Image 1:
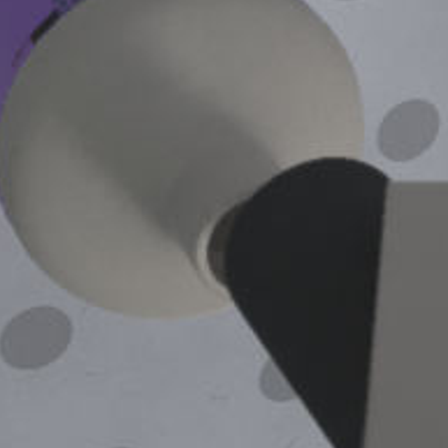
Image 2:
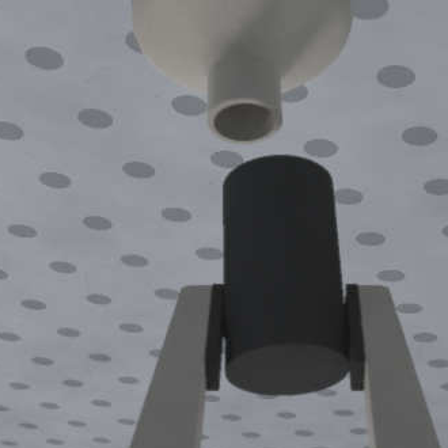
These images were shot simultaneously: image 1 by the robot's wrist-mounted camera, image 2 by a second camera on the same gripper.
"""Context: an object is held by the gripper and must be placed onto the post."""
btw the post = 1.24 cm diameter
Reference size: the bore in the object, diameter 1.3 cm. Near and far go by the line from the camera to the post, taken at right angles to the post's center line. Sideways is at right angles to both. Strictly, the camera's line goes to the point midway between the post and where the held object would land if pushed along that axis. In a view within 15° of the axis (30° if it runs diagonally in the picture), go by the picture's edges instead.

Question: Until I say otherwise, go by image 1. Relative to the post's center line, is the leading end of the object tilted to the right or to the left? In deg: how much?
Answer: 1 degree left
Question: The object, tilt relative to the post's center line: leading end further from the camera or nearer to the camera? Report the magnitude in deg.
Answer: 0 degrees
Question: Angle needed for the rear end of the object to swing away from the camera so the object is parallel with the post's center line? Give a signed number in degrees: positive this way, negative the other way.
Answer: 0
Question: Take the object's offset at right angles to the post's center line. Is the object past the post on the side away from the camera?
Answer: No
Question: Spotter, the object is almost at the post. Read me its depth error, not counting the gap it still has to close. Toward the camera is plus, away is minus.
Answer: +3.4 mm
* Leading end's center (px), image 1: (318, 247)
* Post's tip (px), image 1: (258, 245)
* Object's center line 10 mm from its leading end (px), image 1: (361, 299)
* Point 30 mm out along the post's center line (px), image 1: (381, 413)
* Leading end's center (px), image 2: (277, 185)
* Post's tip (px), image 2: (244, 122)
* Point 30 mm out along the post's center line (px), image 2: (248, 287)
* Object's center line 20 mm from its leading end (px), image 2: (283, 300)
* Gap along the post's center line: 11.3 mm
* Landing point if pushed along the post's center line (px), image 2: (275, 128)
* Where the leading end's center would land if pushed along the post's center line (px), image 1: (275, 193)
